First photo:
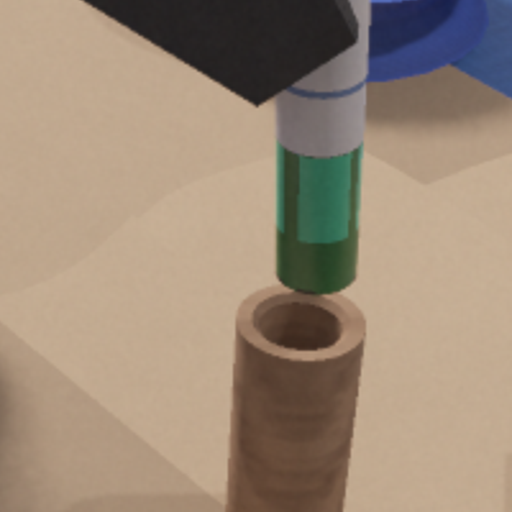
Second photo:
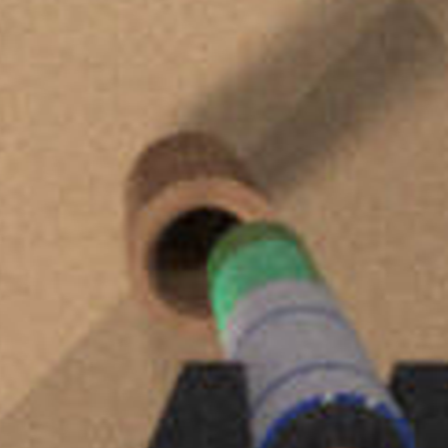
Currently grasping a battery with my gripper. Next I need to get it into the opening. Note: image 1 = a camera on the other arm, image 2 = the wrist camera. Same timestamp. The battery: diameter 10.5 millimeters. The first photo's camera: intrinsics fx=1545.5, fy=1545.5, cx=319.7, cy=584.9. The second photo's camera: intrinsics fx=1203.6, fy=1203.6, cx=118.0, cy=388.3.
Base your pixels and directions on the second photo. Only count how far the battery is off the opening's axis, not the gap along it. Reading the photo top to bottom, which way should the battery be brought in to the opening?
Toward the bottom
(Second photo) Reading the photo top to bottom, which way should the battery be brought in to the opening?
Toward the bottom
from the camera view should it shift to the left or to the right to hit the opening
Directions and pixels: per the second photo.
to the left
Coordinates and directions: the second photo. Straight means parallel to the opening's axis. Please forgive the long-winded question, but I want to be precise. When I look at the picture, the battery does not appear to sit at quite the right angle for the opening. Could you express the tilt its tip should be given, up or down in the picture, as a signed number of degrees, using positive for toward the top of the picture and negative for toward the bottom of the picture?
-3.4°
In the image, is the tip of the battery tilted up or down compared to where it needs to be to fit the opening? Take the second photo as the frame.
up
